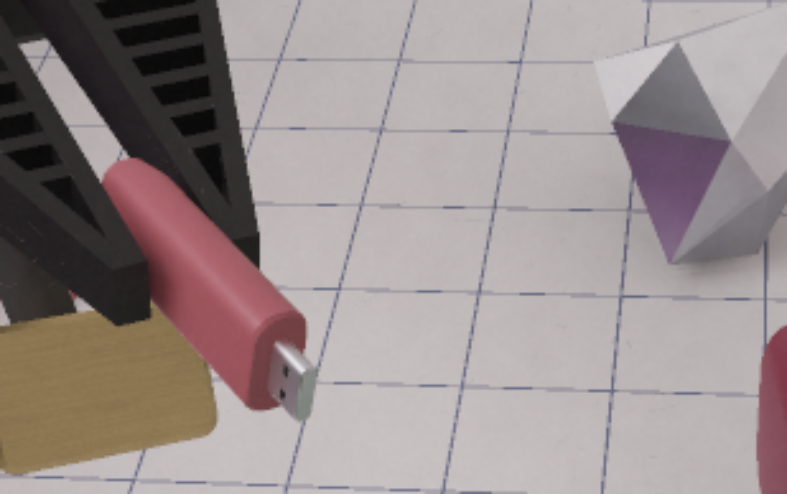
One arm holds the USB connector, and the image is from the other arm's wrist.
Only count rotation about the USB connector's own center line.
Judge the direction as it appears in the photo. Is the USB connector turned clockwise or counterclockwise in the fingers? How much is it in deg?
9 deg clockwise

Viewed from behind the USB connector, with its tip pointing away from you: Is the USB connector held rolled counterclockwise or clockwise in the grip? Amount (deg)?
9 deg counterclockwise
